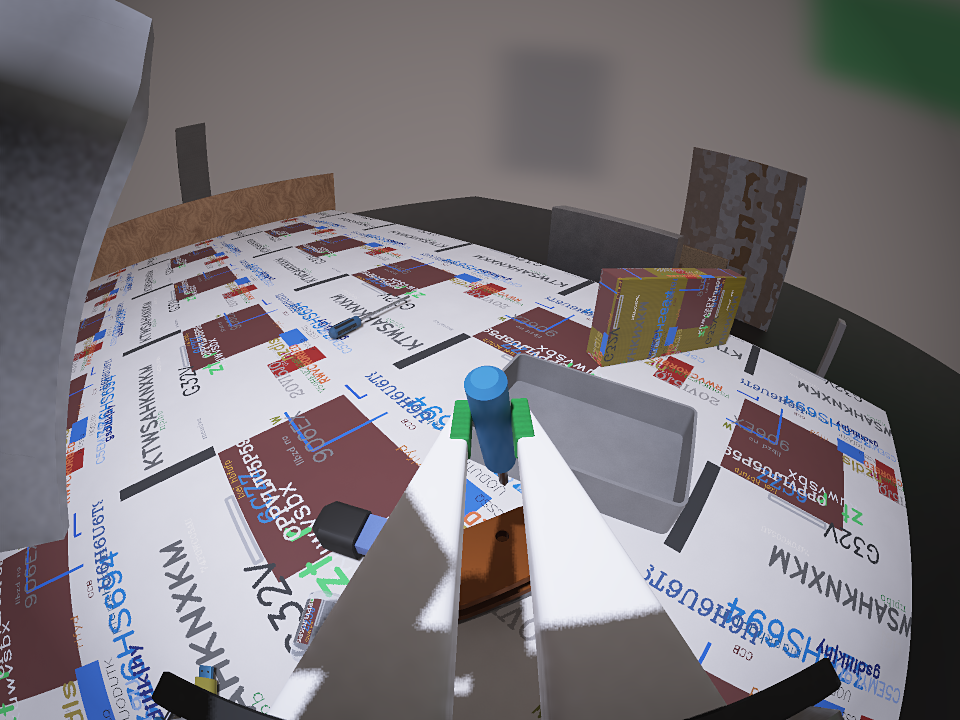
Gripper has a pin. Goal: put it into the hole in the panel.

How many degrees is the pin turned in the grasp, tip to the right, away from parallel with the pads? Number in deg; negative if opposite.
5
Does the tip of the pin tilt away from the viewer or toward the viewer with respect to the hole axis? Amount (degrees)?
away, 15°
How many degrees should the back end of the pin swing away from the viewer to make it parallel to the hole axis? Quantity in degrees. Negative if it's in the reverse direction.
15
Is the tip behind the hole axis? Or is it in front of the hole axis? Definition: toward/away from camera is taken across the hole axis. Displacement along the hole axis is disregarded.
behind
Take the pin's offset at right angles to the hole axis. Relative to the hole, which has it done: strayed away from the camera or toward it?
away
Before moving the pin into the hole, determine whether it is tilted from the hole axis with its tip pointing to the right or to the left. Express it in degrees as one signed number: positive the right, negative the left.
4
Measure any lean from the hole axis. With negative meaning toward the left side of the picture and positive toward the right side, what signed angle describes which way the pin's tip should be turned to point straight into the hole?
-4°
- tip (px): (504,485)
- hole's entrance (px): (502,535)
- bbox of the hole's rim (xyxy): [495, 530, 508, 541]
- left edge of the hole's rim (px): (495,535)
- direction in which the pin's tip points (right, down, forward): [0.13, 0.66, 0.74]
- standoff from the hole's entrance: 40.3 mm
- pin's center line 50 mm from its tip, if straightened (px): (504,389)
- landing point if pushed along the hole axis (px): (504,533)
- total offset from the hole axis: 1.6 mm
